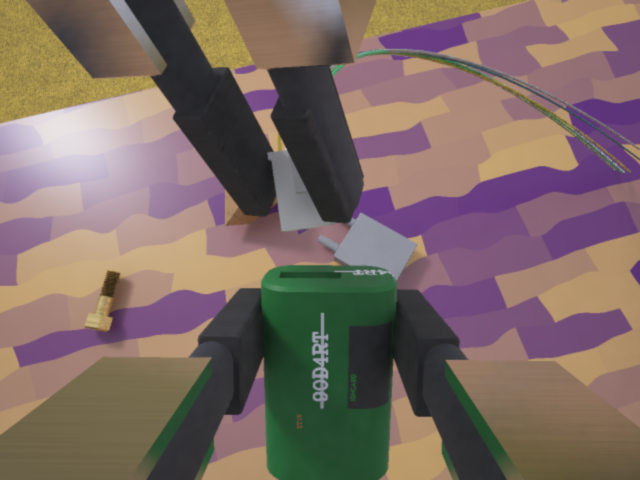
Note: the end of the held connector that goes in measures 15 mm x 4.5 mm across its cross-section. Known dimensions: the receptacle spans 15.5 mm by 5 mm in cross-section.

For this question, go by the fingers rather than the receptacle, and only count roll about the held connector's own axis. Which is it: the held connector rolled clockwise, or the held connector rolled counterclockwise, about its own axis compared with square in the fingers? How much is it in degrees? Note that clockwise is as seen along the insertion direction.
Counterclockwise, 23°
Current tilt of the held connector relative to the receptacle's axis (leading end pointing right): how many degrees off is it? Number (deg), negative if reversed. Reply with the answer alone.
+8
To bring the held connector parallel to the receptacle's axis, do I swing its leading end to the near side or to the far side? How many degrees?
Far side, 9°
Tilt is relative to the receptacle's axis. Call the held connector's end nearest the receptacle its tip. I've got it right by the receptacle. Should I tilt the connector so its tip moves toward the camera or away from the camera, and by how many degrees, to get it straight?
Tip away from the camera, 9°
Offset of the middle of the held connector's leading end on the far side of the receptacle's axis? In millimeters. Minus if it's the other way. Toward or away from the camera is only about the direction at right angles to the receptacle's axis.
+15.8
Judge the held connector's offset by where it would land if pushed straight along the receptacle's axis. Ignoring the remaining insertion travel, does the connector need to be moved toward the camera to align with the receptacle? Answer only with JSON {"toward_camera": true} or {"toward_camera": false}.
{"toward_camera": true}
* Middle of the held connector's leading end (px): [308, 228]
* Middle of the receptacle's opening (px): [310, 274]
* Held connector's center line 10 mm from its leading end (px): [304, 192]
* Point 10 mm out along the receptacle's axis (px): [310, 236]
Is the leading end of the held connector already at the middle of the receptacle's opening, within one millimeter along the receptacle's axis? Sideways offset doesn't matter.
No
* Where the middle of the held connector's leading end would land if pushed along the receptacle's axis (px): [309, 258]
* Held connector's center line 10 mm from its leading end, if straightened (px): [308, 192]
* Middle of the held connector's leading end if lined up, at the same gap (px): [310, 241]
